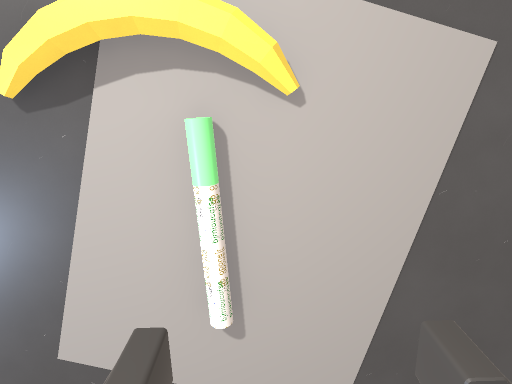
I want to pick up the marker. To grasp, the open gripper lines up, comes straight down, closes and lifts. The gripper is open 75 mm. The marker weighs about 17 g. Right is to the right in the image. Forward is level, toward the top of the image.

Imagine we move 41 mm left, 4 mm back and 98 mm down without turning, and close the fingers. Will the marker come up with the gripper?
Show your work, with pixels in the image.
Open fingertips: [142, 238] and [268, 235]
Their height above the table: 26 mm
Way in: clear.
Between the pads: nothing. They close 10 mm short of it.
Answer: No.

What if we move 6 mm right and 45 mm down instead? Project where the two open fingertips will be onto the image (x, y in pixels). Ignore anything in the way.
[210, 279] and [382, 274]
